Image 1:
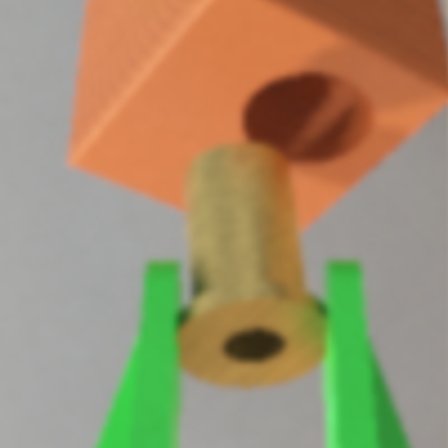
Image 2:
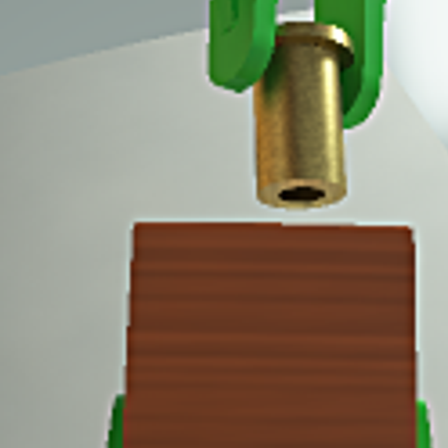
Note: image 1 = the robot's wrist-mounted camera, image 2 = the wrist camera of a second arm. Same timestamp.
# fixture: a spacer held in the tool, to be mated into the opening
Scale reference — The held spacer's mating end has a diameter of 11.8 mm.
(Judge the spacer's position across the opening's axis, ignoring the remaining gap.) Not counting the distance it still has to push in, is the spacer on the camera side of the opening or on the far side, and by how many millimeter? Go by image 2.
On the far side, 3.6 mm.
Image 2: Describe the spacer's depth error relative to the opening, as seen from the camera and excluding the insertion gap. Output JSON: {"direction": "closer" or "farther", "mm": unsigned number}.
{"direction": "farther", "mm": 3.6}
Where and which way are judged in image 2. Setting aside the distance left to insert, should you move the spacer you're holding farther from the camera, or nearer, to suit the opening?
Nearer
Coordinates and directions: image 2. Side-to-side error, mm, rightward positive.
7.3 mm
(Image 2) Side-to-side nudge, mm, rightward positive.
-7.3 mm
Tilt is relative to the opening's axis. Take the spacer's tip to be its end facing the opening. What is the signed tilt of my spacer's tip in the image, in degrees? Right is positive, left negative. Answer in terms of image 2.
3°
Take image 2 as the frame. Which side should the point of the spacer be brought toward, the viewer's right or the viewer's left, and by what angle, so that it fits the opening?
The viewer's left, 3°
